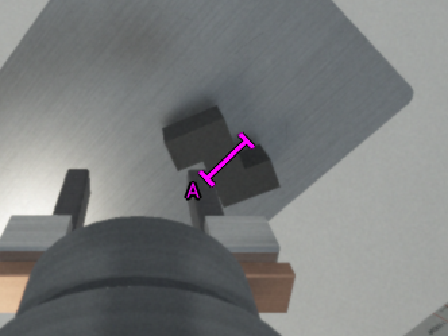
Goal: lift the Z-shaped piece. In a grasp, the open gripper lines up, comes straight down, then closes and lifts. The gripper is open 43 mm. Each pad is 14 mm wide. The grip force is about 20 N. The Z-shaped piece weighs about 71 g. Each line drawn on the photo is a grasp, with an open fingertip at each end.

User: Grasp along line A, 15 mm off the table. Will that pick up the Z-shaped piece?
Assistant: Yes
